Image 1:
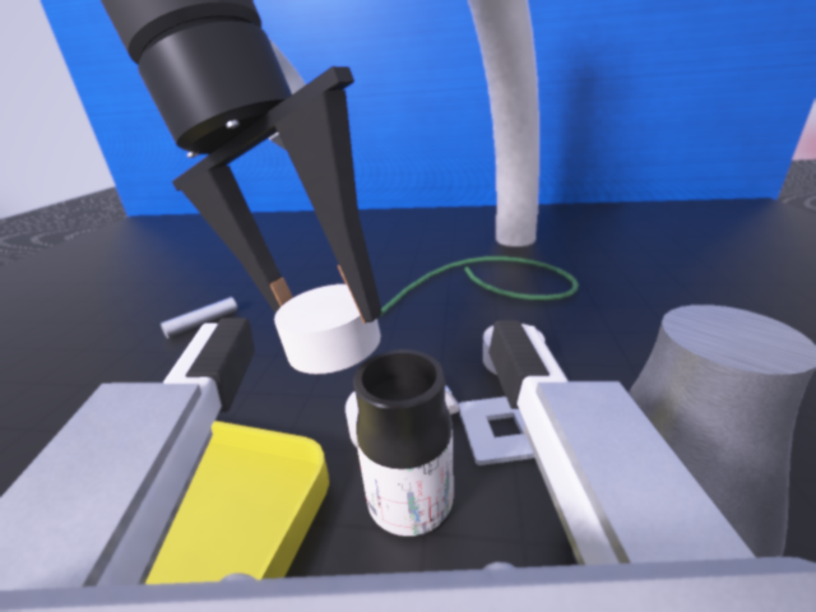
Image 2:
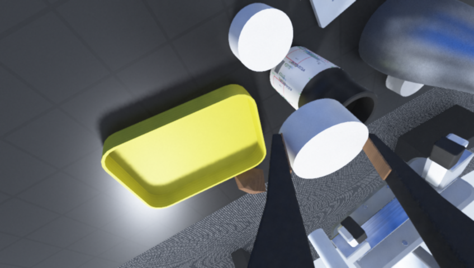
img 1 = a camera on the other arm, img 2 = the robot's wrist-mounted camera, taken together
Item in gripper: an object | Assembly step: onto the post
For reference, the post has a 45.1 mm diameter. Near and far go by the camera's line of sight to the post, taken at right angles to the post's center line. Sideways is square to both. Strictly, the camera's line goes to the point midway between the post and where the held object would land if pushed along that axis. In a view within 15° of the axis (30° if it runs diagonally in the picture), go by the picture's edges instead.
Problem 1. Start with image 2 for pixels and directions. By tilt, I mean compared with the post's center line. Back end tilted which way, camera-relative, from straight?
Toward the camera.
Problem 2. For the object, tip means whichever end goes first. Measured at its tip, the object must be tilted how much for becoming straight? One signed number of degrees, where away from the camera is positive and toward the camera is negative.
-2°
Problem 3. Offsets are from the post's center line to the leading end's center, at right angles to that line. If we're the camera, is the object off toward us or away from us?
toward us
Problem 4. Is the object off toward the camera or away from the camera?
toward the camera
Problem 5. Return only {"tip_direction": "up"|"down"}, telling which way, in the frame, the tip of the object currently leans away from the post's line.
{"tip_direction": "up"}
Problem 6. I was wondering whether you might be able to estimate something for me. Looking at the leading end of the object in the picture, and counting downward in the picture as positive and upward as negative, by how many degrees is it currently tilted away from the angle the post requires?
-4°
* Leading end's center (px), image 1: [334, 344]
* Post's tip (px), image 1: [399, 374]
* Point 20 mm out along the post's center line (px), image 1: [395, 340]
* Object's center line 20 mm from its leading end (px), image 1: [325, 312]
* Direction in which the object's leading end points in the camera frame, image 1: [0.15, 0.87, 0.47]
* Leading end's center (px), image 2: [310, 128]
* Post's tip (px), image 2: [353, 117]
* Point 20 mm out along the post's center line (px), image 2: [374, 133]
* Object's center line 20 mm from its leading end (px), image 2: [327, 148]
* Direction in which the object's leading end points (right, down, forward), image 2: [-0.27, -0.65, 0.71]
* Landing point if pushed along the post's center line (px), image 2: [307, 125]
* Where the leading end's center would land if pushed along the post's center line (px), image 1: [335, 349]
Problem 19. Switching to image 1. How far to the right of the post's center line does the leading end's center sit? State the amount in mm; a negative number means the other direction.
-30.3
